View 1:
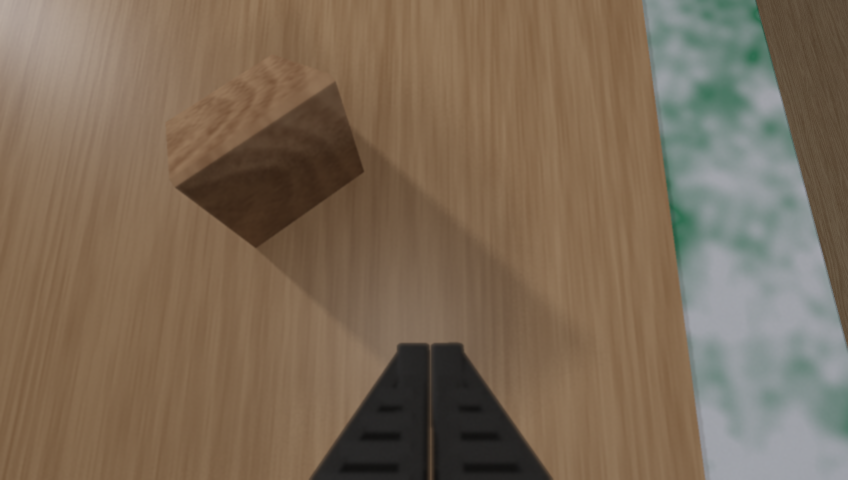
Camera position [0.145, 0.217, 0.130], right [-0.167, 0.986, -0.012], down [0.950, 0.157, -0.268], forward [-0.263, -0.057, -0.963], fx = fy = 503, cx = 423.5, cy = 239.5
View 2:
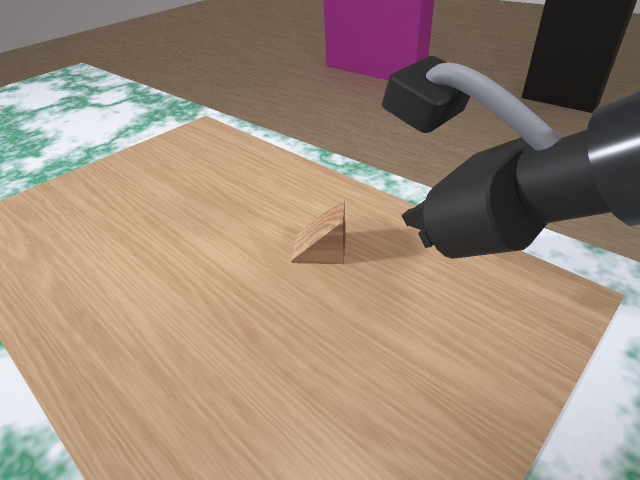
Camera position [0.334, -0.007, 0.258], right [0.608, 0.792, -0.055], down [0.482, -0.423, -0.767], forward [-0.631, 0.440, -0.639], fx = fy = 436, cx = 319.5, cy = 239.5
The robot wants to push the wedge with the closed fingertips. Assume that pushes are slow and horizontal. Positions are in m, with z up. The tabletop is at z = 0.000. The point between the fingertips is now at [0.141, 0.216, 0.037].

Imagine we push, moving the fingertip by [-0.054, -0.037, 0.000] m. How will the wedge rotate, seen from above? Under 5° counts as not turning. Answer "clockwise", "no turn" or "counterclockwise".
counterclockwise
